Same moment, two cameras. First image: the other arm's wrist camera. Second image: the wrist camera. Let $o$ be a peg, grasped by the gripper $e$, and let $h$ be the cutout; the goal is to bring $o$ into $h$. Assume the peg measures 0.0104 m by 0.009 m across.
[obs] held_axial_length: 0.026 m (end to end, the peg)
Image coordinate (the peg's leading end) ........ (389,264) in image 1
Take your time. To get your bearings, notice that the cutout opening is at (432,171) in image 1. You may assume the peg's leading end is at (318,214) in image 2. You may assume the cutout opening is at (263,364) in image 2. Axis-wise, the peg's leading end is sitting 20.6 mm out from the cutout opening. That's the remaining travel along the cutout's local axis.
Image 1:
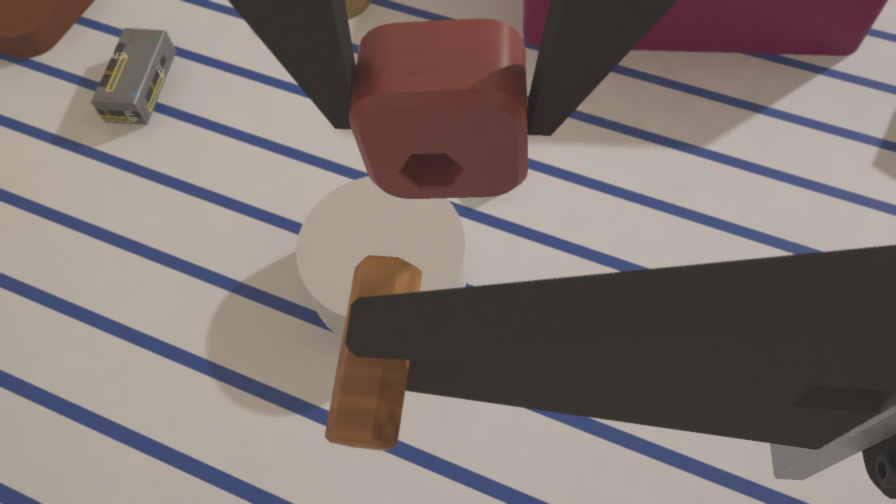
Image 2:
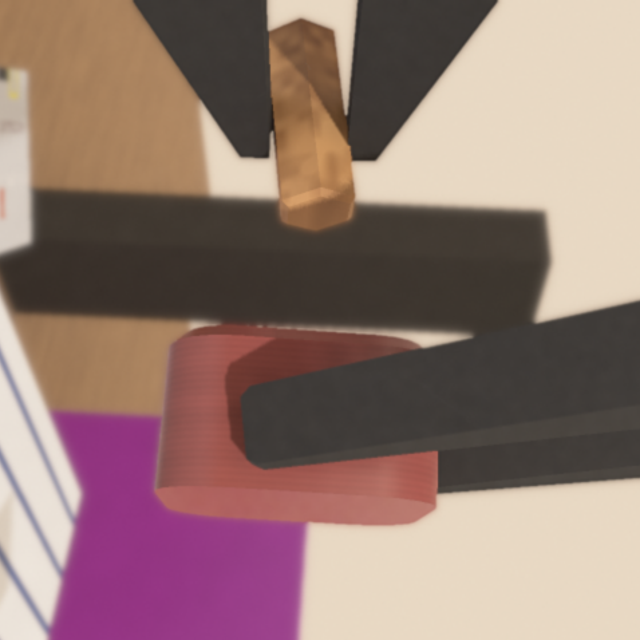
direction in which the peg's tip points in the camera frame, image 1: [0.12, -0.93, 0.34]
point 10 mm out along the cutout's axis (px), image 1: (428,222)
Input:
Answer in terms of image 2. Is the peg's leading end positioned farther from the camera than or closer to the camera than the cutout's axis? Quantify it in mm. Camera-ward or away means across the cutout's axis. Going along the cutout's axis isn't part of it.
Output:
farther, 4.7 mm
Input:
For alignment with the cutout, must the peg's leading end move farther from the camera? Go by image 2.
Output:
no
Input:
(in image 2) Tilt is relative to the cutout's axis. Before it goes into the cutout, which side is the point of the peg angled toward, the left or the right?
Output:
It's angled toward the right.
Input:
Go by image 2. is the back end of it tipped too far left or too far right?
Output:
left
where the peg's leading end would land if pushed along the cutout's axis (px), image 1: (399,153)
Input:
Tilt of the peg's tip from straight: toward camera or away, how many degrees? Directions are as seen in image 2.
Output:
Toward, 6°
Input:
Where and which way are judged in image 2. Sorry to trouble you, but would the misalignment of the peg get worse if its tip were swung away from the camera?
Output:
No
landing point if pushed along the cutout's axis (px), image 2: (309,377)
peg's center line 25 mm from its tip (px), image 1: (361,435)
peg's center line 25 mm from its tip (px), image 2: (299,48)
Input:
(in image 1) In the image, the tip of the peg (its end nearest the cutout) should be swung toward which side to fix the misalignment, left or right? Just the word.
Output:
left
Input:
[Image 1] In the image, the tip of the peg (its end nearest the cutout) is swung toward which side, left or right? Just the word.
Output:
right
